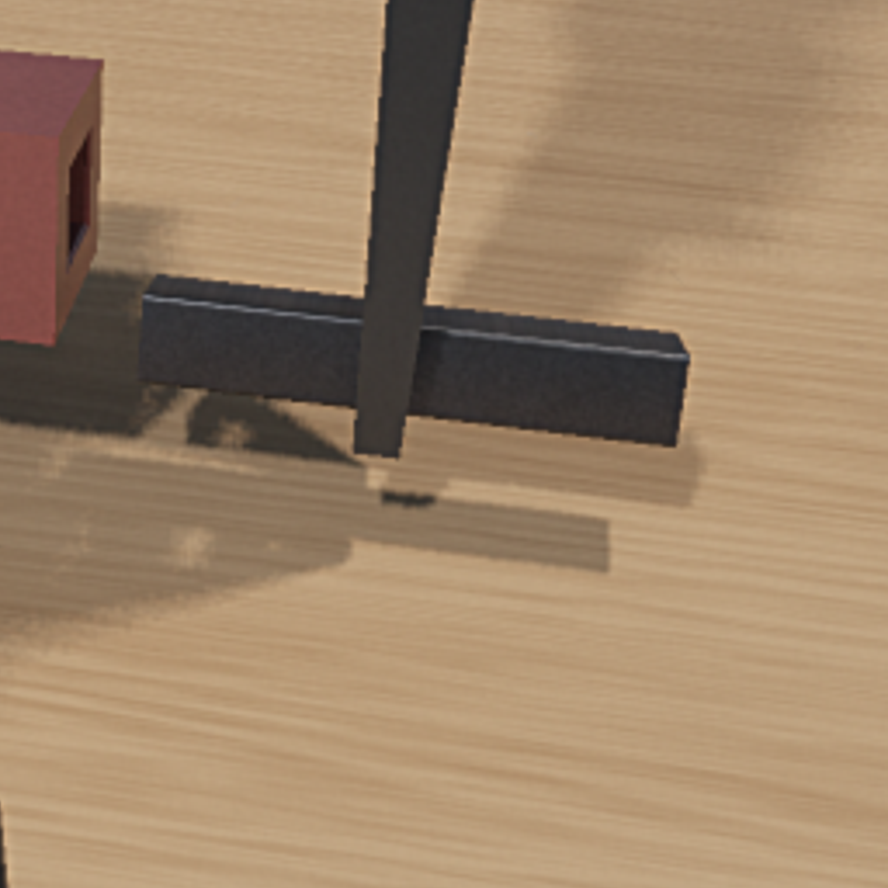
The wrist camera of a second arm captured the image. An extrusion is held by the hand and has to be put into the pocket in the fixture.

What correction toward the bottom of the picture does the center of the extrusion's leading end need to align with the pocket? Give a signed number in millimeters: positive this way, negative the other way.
-13
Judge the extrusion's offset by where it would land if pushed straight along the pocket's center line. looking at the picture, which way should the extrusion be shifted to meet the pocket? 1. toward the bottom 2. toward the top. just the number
2
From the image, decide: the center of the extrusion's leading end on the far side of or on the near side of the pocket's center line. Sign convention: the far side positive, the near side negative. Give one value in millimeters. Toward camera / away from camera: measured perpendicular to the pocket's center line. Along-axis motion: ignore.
7
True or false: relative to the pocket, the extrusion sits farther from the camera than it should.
True
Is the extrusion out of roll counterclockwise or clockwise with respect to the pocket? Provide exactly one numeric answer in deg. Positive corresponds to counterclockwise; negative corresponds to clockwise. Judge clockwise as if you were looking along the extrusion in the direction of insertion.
-13.1
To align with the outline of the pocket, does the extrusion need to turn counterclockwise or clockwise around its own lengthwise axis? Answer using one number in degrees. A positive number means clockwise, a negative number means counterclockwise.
-13.1
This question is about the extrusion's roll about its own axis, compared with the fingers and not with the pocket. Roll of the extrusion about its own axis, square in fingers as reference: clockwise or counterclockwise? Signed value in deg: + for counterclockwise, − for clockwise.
0.0
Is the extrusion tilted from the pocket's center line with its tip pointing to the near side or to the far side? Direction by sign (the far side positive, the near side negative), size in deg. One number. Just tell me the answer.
0.0
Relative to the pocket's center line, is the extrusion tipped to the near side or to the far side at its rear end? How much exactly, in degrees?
0.0 degrees
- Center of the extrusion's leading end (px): (147, 327)
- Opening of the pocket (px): (79, 198)
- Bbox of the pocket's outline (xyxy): [67, 130, 91, 267]
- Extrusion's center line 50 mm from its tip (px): (618, 382)
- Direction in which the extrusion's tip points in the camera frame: [-0.98, -0.11, 0.14]
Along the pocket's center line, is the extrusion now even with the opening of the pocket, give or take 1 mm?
No
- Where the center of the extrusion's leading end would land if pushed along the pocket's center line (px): (76, 318)
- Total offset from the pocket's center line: 14 mm
